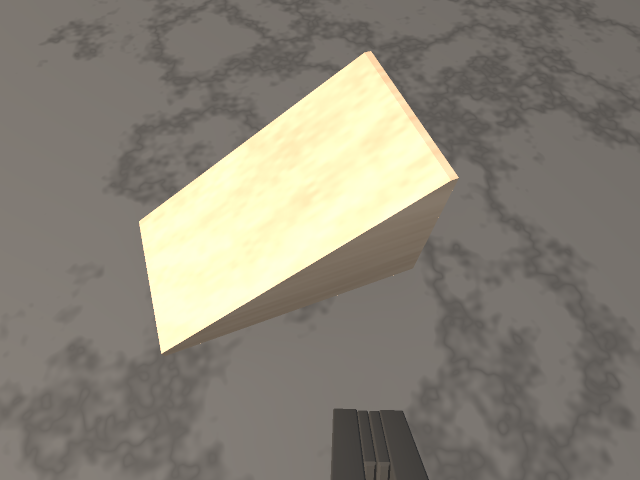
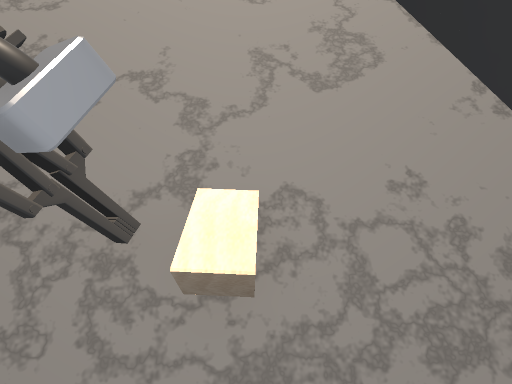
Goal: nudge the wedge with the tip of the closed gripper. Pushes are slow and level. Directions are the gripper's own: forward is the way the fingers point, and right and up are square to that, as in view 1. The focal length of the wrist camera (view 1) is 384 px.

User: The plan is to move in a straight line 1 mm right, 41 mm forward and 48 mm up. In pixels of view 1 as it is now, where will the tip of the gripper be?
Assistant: (361, 218)

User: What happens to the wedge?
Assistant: It slides, and turns counterclockwise by about 25° (seen from above).
